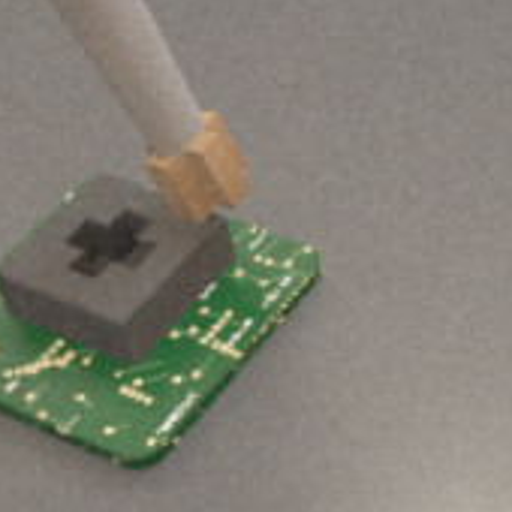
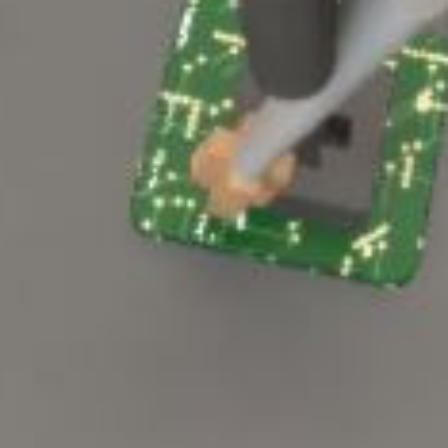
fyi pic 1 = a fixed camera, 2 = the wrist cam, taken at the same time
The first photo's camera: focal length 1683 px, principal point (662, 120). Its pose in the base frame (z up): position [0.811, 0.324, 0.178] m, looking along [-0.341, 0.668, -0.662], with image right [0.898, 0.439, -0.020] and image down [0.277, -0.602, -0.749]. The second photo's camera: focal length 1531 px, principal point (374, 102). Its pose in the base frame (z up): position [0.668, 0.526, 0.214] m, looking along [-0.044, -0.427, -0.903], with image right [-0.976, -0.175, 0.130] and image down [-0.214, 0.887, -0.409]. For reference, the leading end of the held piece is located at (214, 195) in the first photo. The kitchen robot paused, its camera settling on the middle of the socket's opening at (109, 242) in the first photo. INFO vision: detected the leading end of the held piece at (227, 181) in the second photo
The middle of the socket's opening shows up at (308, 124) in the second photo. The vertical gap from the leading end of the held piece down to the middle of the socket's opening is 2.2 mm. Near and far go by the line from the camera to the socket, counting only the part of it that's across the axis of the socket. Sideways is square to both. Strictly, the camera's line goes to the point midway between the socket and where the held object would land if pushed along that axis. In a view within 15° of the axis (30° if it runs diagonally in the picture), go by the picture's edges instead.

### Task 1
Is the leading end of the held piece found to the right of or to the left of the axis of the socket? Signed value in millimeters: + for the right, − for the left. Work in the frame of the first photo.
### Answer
15
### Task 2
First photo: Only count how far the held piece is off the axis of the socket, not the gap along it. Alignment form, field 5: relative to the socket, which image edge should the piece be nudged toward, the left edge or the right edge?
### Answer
Left edge
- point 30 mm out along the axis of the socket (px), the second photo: (329, 30)
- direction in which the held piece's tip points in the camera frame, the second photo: [-0.39, 0.39, 0.83]
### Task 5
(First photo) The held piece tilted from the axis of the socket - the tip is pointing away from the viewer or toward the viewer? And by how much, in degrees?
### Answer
9° toward
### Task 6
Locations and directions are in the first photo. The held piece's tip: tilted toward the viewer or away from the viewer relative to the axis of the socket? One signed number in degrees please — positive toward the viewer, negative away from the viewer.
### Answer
9
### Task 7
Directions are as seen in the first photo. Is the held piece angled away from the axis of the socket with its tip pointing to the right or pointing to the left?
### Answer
right
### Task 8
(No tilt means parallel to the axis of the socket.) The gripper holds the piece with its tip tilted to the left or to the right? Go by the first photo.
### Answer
The tip is tilted to the right.
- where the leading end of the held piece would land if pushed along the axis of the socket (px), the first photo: (217, 206)
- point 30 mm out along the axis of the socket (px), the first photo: (53, 76)
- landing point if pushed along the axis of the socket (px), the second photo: (226, 187)
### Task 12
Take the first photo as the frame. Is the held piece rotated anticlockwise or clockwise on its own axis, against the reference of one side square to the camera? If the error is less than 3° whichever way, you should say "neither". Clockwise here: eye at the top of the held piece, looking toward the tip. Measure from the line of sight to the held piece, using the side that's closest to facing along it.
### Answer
anticlockwise
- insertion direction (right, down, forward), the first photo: [0.02, 0.75, 0.66]
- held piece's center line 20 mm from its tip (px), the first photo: (149, 85)
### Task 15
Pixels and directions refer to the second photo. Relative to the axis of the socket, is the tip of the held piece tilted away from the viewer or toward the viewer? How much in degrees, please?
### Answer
3° toward
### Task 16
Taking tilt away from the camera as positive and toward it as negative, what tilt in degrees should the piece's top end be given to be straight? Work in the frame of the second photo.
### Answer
-3°
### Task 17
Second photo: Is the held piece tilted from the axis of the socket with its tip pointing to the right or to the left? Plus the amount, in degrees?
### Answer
15° left
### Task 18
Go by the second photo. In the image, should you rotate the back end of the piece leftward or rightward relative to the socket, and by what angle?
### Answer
Leftward, 15°
